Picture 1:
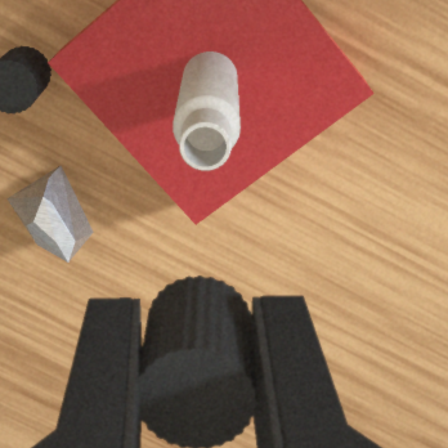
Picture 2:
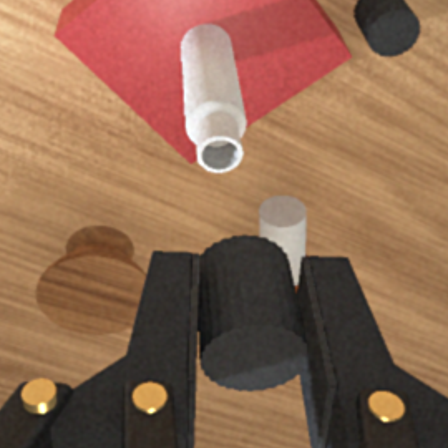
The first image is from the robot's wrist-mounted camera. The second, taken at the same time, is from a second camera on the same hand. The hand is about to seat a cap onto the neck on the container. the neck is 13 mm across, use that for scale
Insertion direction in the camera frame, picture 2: [-0.03, -0.60, 0.80]
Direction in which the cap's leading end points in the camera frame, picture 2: [-0.03, -0.60, 0.80]
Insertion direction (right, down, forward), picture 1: [0.05, -0.31, 0.95]
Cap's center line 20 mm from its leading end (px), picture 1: (195, 395)
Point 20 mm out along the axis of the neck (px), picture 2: (226, 202)
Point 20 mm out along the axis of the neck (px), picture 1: (202, 178)
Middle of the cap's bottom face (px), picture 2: (241, 269)
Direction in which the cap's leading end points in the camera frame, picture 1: [0.05, -0.32, 0.95]
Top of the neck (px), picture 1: (205, 147)
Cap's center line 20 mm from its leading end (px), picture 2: (253, 353)
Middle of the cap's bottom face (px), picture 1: (199, 321)

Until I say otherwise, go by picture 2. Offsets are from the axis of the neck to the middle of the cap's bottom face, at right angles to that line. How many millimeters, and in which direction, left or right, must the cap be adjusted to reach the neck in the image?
2 mm, left

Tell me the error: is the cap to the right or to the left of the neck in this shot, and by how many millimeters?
To the right, 2 millimeters
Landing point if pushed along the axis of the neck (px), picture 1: (206, 196)
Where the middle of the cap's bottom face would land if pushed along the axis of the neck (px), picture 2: (220, 115)

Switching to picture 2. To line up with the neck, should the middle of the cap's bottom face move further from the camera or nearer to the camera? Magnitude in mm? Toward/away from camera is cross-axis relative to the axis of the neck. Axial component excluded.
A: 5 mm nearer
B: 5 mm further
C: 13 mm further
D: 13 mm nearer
C

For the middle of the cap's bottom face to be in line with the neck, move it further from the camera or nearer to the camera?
Further
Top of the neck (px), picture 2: (220, 155)

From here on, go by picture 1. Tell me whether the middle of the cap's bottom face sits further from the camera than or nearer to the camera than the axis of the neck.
Further
